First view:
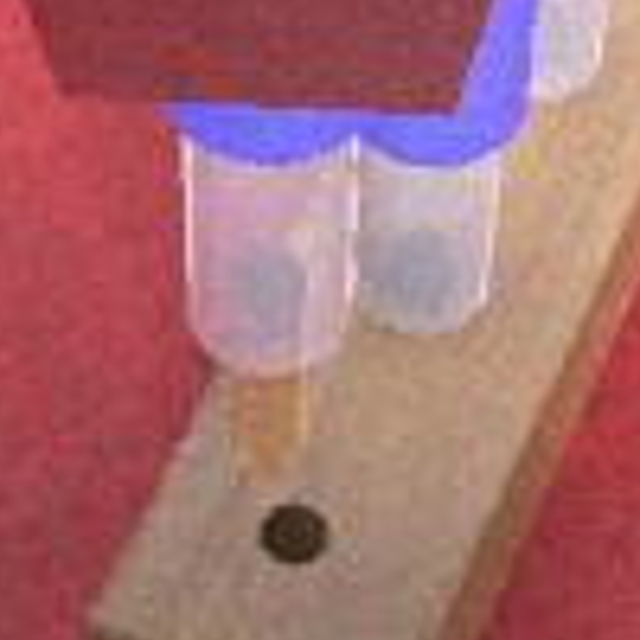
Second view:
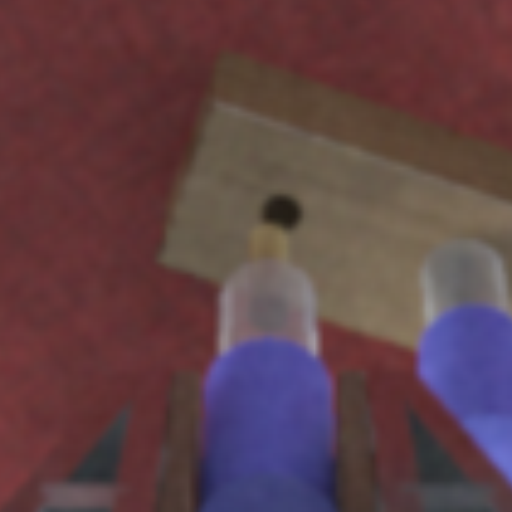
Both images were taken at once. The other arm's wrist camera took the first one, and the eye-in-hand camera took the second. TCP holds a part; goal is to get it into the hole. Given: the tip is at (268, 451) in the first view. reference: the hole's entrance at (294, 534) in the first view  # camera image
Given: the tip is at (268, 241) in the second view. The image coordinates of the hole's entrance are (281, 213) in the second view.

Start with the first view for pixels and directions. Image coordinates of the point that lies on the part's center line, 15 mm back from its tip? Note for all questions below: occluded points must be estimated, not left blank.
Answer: (269, 291)
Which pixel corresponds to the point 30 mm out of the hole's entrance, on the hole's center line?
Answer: (298, 236)
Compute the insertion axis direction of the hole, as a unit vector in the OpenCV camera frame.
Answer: [0.00, 0.50, 0.87]
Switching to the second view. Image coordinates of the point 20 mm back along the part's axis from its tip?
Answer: (268, 331)
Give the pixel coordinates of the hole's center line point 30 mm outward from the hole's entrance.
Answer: (272, 342)
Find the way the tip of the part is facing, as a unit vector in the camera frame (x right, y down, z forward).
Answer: [0.00, -0.54, 0.84]
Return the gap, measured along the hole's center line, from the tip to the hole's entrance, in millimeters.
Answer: 11 mm
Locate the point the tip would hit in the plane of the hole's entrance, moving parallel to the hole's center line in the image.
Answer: (271, 199)
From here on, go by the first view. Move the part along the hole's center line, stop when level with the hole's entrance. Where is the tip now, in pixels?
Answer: (268, 547)
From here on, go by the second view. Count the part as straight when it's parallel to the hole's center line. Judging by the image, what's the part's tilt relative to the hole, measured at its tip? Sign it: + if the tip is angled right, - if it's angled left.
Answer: -2°
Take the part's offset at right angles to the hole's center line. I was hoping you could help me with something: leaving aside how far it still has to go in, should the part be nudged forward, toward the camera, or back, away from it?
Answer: back
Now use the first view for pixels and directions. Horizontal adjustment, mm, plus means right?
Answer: 2 mm
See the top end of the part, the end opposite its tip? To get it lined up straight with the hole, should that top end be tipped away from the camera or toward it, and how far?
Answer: Toward the camera, 2 degrees.
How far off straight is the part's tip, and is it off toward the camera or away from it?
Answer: 2°, toward the camera
